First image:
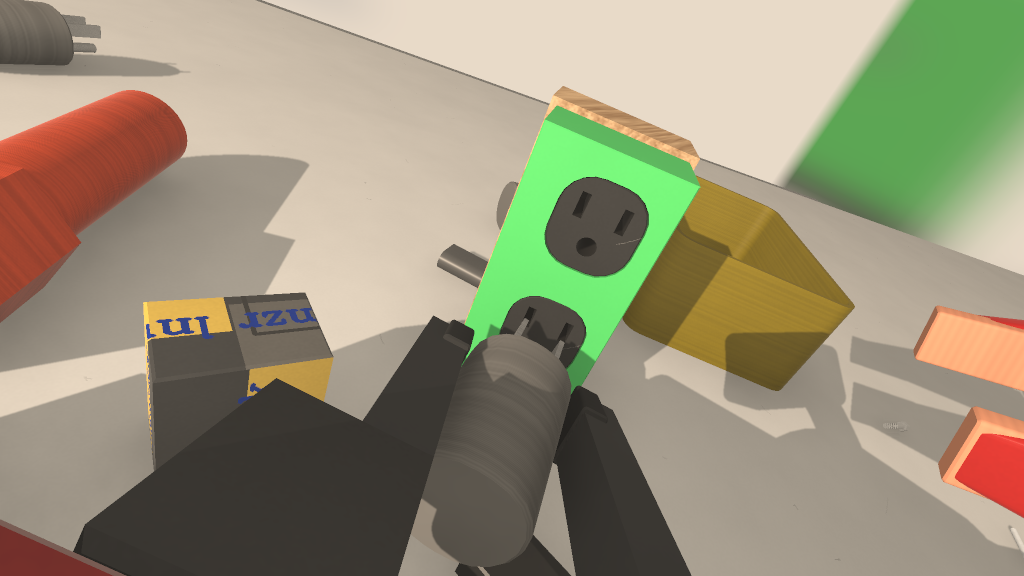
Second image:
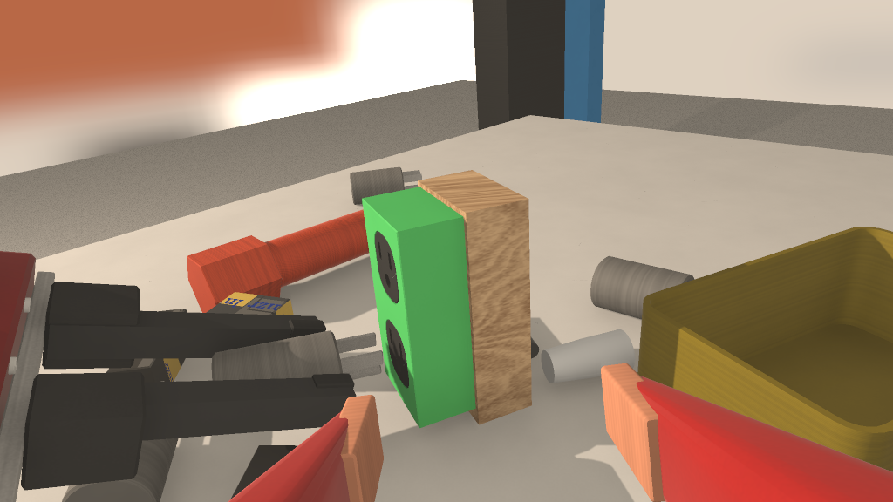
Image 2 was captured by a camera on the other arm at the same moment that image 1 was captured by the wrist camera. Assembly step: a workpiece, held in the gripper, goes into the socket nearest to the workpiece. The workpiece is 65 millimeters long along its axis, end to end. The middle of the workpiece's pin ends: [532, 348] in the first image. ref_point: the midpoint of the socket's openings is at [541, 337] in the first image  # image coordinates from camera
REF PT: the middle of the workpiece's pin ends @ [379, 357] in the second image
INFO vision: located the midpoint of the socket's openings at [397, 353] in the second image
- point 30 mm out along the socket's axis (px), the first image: [524, 397]
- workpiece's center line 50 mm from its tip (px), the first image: [480, 461]
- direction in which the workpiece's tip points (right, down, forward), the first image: [0.27, -0.39, 0.88]
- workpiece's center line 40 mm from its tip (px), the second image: [283, 377]
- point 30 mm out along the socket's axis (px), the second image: [328, 374]
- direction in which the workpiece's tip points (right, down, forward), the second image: [0.95, -0.15, 0.29]
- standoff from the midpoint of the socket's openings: 7 mm
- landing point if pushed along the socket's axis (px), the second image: [395, 352]
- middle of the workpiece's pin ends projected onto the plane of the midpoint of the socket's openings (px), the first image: [535, 335]

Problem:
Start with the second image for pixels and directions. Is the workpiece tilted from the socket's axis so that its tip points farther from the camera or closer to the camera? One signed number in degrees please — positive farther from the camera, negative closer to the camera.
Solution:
-3

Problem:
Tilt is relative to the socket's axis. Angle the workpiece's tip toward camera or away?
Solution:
away

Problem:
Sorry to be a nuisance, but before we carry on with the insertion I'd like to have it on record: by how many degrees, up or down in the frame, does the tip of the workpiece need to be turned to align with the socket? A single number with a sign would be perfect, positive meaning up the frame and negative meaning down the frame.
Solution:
+5°

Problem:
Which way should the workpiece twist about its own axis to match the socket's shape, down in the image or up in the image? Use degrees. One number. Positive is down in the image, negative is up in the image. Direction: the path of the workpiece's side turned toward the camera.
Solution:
-7

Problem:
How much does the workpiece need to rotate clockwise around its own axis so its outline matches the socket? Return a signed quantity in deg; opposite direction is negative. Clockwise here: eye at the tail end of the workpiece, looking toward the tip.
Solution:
-7

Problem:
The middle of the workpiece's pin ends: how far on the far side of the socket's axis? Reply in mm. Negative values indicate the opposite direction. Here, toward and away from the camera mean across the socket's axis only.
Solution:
+2

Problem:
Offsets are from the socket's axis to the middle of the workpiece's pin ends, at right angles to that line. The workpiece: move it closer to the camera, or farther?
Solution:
Closer

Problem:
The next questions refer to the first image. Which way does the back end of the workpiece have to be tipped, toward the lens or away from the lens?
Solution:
Away from the lens

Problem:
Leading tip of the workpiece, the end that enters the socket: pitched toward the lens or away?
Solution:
Away

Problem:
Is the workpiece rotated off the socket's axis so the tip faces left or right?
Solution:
right

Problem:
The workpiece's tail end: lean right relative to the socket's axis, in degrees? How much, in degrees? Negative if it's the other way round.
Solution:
-5
